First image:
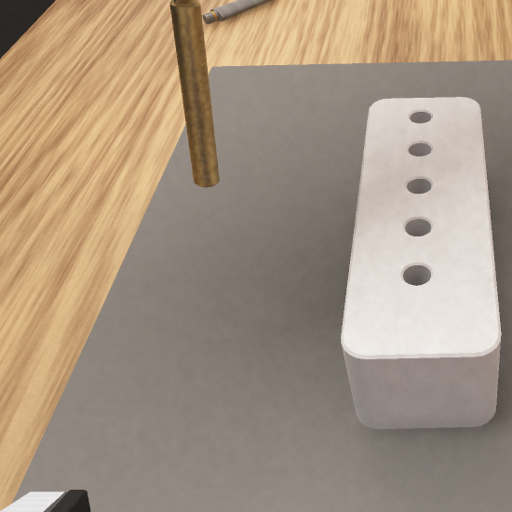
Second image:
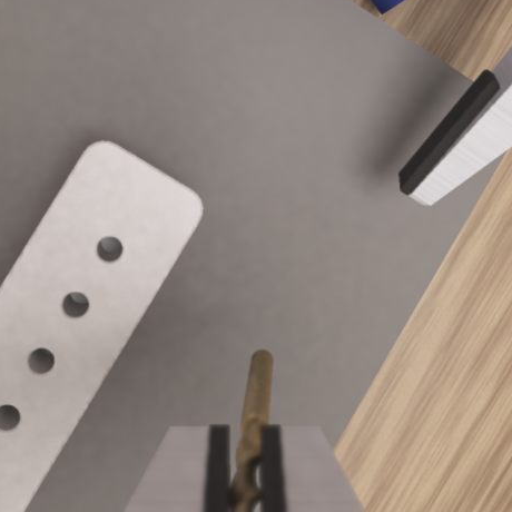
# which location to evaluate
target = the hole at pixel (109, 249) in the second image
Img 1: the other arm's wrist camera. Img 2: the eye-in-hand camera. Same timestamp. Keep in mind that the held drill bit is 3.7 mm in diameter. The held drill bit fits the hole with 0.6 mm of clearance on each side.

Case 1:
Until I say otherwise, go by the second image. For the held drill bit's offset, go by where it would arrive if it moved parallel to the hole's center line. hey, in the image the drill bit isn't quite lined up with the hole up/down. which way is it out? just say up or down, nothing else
down
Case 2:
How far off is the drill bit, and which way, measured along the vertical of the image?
17 mm toward the bottom
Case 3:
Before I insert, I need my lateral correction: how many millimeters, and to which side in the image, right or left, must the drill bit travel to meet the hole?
26 mm, left
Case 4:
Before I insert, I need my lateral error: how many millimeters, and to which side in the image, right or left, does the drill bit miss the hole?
26 mm, right
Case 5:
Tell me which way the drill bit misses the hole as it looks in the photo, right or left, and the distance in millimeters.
Right, 26 millimeters
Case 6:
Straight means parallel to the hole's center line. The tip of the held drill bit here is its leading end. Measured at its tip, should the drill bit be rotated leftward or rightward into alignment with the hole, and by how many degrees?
Leftward, 11.1°
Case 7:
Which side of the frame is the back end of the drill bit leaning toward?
Left
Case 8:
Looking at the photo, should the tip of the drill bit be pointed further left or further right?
It should be pointed further left.
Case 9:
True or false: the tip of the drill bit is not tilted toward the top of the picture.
False
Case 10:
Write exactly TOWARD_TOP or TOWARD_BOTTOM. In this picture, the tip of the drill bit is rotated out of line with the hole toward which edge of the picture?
TOWARD_TOP
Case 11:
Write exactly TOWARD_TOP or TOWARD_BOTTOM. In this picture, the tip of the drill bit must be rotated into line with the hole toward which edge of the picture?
TOWARD_BOTTOM
